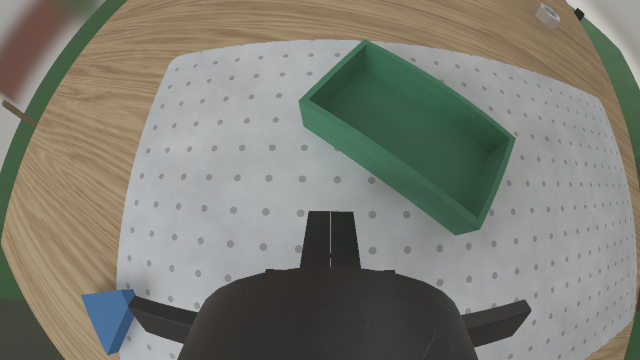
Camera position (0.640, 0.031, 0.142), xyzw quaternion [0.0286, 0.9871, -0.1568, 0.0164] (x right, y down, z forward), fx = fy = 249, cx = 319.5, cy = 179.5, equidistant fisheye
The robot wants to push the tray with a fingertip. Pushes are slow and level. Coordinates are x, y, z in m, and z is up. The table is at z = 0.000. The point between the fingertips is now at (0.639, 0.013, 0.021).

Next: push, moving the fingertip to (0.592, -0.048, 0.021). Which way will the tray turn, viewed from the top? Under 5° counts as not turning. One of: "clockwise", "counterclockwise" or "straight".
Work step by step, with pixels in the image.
The push goes from (330, 221) to (403, 111).
In the image, it goes mostly up.
The center of mass is at (411, 132). Projected to the push's height, it's at (416, 123).
The push's line passes left of the center of mass.
Pushing up, left of the center of mass, turns it clockwise.
Answer: clockwise

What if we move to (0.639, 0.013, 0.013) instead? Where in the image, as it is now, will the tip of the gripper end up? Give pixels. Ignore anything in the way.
(330, 223)

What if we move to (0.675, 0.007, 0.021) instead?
(259, 211)
